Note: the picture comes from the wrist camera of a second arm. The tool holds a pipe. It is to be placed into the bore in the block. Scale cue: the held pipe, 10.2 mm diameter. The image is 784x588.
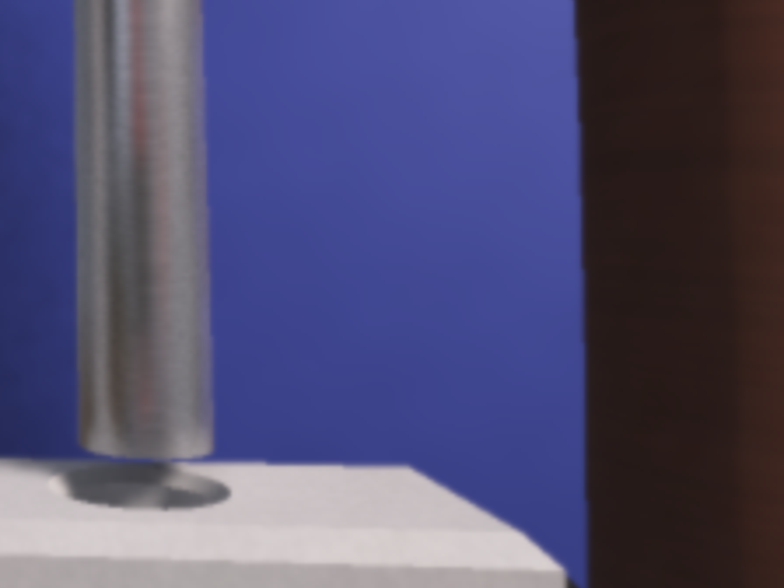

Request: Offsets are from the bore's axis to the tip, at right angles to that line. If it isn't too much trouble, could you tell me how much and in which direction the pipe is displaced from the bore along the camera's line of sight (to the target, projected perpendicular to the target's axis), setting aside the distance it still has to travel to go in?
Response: 4.5 mm away from the camera
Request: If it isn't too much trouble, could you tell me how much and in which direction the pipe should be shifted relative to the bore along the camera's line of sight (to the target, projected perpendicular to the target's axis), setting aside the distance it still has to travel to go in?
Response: 4.5 mm toward the camera
